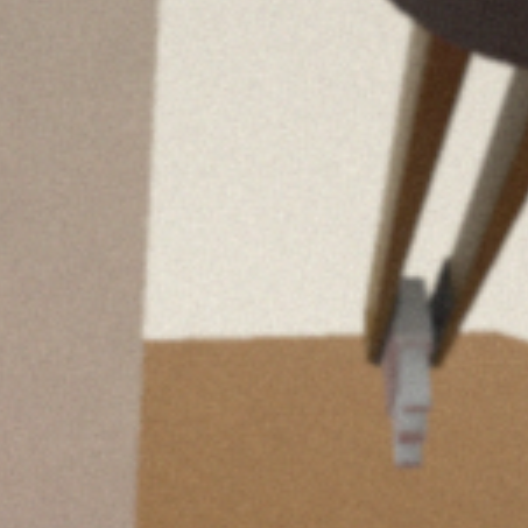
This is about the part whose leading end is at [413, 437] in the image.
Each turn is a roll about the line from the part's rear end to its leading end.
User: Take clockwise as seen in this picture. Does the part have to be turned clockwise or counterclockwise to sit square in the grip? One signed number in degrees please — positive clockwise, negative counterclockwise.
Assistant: 8
